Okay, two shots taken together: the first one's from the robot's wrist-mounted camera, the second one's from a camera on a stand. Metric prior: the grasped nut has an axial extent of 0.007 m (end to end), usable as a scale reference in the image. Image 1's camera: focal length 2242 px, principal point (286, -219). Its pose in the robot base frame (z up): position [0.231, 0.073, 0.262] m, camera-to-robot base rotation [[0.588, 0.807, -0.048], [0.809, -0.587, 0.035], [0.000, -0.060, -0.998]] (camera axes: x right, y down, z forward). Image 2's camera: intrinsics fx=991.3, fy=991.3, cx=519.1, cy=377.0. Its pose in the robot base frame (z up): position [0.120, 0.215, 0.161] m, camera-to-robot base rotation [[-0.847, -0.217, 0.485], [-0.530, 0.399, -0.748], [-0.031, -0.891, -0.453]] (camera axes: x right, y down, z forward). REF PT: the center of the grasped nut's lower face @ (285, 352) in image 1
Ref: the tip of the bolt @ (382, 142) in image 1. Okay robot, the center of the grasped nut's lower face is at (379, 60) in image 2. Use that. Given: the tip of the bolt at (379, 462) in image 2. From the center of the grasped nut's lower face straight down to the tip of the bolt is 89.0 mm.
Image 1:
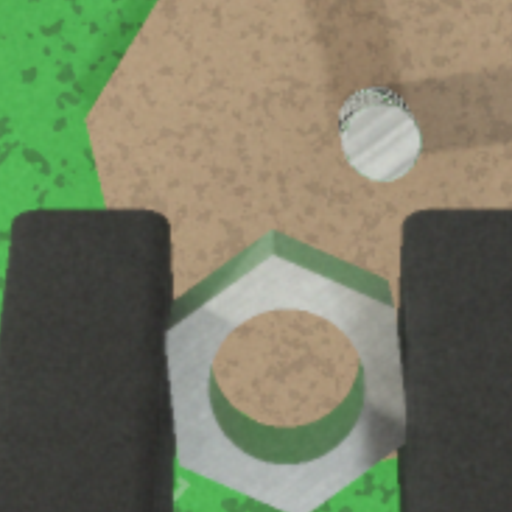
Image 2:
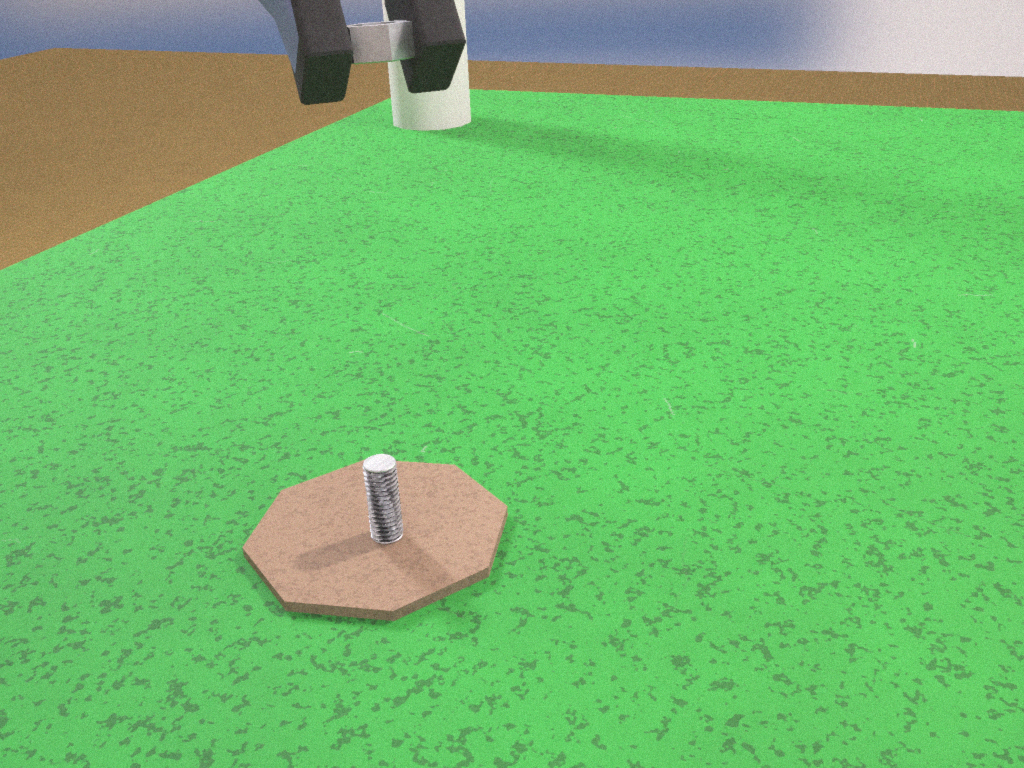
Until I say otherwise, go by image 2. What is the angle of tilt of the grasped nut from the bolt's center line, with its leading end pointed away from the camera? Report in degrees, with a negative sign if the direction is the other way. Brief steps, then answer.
If it were straight, the grasped nut would be seen about 81° from end-on
It's seen about 86° from end-on
Its back end leans 86 - 81 = 5° farther from the camera, so its leading end points closer to the camera
=> -5
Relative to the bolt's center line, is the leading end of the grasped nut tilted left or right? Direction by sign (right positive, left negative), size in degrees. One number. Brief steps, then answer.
Leading end at (379, 60)
10 mm back along its center line: (372, 6)
If it were straight, that would be at (374, 6)
The difference has a component of 1.5 px left
At about 5.2 px/mm, that's 1.5 / 5.2 = 0.3 mm
Its back end leans asin(0.3 / 10) = 2° that way, so its leading end points right
=> 2
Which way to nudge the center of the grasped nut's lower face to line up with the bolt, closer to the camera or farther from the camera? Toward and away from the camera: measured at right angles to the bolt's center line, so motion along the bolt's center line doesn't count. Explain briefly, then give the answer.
Leading end at (379, 60), bolt at (379, 462)
Gap along the axis ≈ 89.0 mm
Pushed straight on, it lands at (414, 446)
Its miss has a component of 11.5 px farther from the camera
Scale that way ≈ 2.18 px/mm
Offset = 11.5 / 2.18 = 5.3 mm
=> Closer
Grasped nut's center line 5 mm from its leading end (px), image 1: (286, 377)
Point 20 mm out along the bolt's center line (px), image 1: (392, 164)
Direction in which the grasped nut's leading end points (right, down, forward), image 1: [-0.01, -0.02, 1.00]
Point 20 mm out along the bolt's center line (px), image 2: (370, 386)
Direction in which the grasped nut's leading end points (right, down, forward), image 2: [0.07, 0.92, 0.39]
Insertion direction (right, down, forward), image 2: [0.03, 0.89, 0.45]
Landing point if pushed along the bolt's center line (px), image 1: (285, 176)
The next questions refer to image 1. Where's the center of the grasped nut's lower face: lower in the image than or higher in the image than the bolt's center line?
Lower
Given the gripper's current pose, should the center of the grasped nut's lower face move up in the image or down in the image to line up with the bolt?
Up
